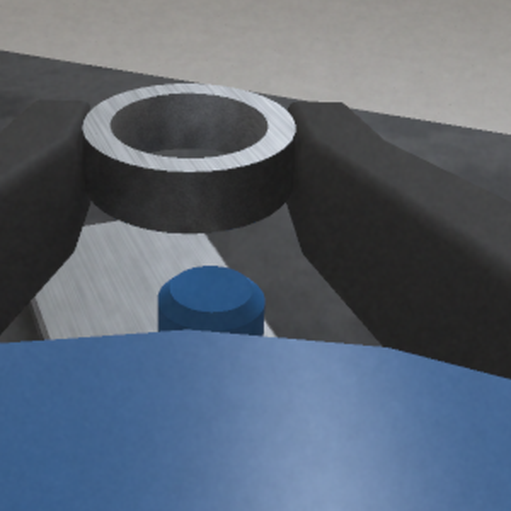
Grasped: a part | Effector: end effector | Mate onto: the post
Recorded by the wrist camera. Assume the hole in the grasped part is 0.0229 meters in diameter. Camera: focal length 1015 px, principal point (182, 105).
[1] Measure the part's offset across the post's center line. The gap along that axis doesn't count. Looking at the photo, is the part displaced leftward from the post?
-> Yes
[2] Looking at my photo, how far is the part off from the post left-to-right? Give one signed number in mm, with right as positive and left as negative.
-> -4 mm
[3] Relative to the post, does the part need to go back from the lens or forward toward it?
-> Back from the lens, 2 mm.
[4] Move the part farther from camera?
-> Yes
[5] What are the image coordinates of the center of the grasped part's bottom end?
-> (188, 182)
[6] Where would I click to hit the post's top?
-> (211, 288)
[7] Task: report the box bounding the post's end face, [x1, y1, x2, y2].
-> [170, 265, 252, 312]
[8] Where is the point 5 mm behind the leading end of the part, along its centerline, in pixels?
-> (188, 151)
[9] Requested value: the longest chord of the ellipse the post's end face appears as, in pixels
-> 83 px
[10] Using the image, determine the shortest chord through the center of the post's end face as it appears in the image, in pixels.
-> 46 px
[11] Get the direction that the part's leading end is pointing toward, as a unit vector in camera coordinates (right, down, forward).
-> [0.00, 0.92, 0.40]
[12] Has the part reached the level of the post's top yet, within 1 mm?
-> No
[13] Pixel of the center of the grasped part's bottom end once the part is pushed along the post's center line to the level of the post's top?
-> (188, 293)
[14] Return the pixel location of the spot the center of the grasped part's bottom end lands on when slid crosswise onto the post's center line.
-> (213, 177)
